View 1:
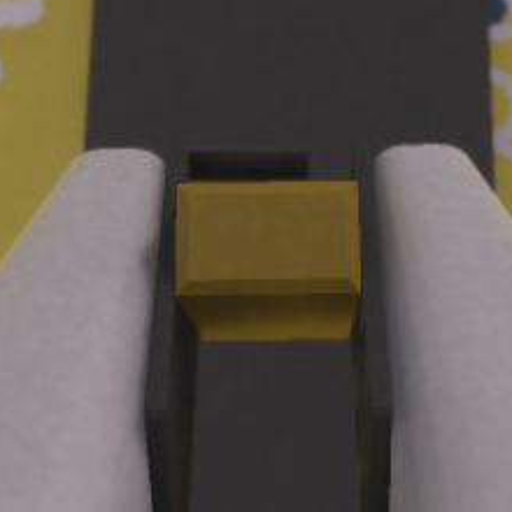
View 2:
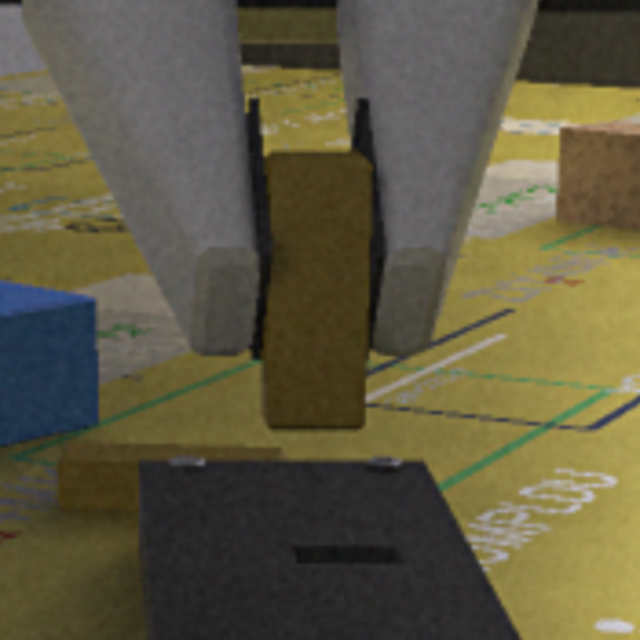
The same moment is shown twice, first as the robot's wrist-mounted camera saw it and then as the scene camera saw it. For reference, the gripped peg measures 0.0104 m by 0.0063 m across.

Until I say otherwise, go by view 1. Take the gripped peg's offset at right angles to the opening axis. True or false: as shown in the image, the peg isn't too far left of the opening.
True
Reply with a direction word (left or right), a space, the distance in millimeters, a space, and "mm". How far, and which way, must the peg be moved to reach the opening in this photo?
left 2.9 mm
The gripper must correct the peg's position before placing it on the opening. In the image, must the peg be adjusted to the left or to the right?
To the left
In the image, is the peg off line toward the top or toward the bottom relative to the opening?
Toward the bottom
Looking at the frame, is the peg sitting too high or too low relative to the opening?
Too low
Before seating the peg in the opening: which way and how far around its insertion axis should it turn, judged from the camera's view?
clockwise 2°
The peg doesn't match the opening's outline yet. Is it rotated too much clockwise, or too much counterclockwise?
It's rotated too much counterclockwise.
